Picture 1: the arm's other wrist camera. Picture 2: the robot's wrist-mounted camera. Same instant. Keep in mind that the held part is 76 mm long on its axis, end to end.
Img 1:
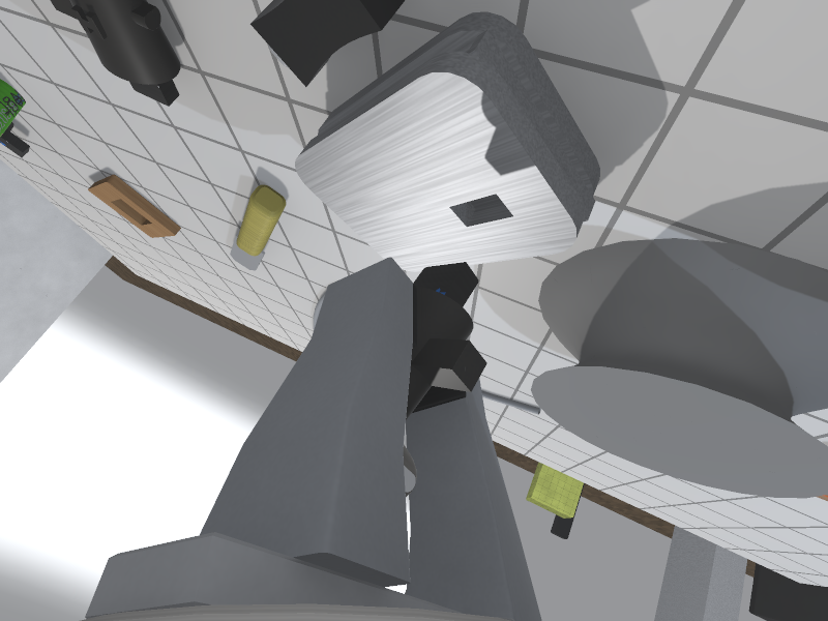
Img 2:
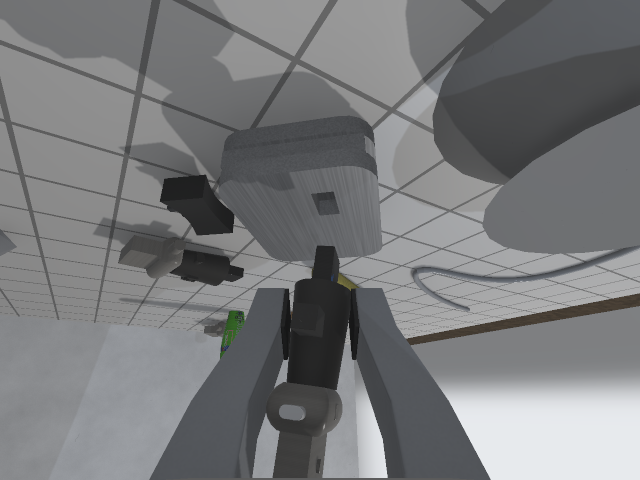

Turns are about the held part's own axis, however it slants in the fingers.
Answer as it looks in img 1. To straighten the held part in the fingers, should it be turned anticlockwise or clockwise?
Clockwise
